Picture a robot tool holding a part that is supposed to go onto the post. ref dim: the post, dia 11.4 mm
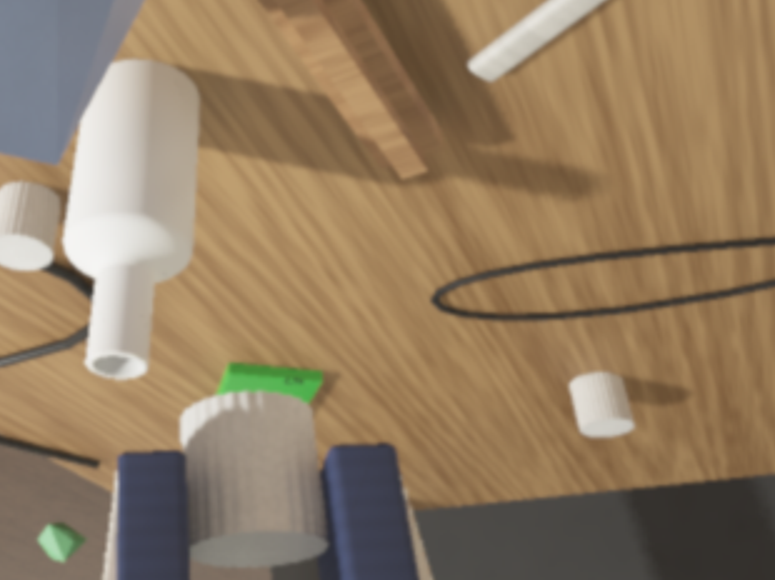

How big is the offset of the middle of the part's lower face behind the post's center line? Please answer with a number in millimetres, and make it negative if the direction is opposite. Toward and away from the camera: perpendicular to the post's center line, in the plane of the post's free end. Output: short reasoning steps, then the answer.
Leading end at x=246, y=417, post at x=117, y=366
Gap along the axis ≈ 24.3 mm
Pushed straight on, it lands at x=246, y=259
Its miss has a component of 112.9 px toward the viewer
Scale that way ≈ 2.79 px/mm
Offset = 112.9 / 2.79 = 40.5 mm
So: -40.5

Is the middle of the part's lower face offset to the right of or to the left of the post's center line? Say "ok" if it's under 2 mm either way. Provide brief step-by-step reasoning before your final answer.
Leading end at x=246, y=417, post at x=117, y=366
Gap along the axis ≈ 24.3 mm
Pushed straight on, it lands at x=246, y=259
Its miss has a component of 122.0 px to the right
Scale that way ≈ 6.01 px/mm
Offset = 122.0 / 6.01 = 20.3 mm
So: right

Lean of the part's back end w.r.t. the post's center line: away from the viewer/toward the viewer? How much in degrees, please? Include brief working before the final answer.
If it were straight, the part would be seen about 69° from end-on
It's seen about 69° from end-on
Its back end leans 69 - 69 = 0°
So: 0°

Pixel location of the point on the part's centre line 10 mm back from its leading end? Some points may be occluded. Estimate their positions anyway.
x=252, y=494

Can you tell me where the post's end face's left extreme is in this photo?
x=86, y=364

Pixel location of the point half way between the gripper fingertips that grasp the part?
x=251, y=474

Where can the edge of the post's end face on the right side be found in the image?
x=147, y=368

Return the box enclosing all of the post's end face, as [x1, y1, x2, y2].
[86, 352, 147, 378]

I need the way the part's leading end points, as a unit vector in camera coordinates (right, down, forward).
[-0.03, -0.81, 0.59]

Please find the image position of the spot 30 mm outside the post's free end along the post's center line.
x=100, y=534

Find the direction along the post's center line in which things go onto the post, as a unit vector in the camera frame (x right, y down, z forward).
[0.05, -0.81, 0.58]

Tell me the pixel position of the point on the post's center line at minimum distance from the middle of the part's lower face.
x=104, y=499

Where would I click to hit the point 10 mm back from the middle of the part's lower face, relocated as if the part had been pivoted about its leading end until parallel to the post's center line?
x=246, y=494

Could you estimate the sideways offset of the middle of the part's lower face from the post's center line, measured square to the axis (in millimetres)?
45.2
